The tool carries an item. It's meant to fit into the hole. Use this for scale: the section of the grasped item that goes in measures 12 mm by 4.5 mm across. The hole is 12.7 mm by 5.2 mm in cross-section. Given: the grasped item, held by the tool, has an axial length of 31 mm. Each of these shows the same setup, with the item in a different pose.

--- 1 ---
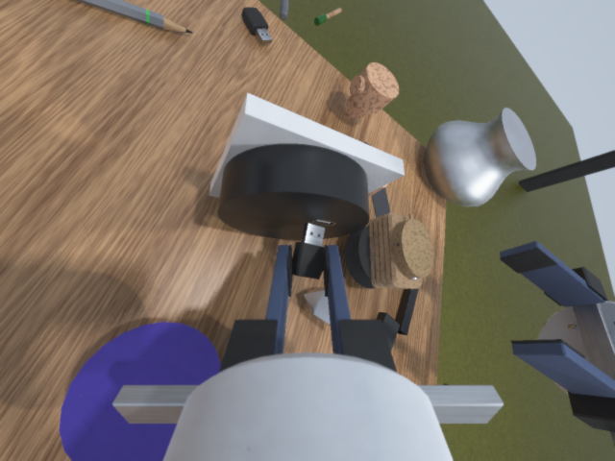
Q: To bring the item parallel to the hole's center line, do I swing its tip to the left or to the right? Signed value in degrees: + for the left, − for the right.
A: 10
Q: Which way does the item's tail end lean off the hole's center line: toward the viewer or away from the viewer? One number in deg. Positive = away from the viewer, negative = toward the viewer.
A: 7
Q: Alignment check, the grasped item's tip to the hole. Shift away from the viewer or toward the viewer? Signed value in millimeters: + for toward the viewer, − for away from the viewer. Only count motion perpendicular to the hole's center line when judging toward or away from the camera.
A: -0.2
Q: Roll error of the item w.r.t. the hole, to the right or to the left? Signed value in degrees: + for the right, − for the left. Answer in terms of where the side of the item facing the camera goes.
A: 0
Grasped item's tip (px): [315, 225]

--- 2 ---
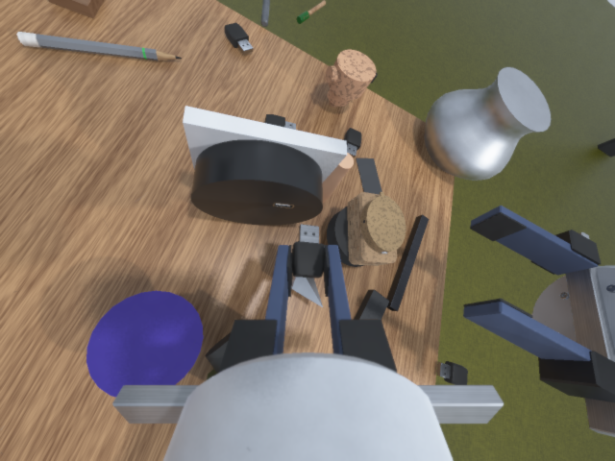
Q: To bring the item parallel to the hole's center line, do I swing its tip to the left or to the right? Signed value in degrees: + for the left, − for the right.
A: 2
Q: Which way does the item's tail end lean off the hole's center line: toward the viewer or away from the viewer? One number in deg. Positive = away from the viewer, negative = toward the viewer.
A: -6
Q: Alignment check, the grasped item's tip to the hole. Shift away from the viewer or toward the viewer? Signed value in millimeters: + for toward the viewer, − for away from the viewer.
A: -12.8
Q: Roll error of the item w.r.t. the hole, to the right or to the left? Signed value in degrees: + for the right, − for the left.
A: -4
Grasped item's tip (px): [308, 226]
